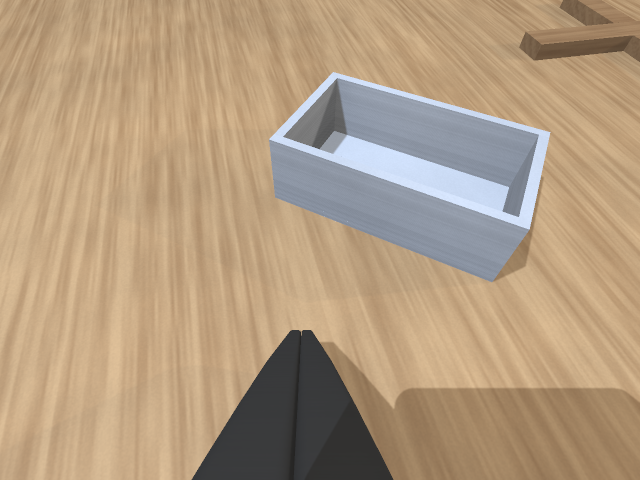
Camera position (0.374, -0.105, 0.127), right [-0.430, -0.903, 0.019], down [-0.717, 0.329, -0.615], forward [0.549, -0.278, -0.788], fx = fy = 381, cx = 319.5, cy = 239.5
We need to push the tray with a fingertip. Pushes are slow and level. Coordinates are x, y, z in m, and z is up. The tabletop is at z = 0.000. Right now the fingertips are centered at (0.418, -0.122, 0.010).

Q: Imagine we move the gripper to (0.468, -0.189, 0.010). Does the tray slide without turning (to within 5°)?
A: Yes.

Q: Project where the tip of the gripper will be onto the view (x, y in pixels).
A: (394, 186)

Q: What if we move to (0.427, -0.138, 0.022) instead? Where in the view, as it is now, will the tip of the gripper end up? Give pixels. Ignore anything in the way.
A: (333, 287)
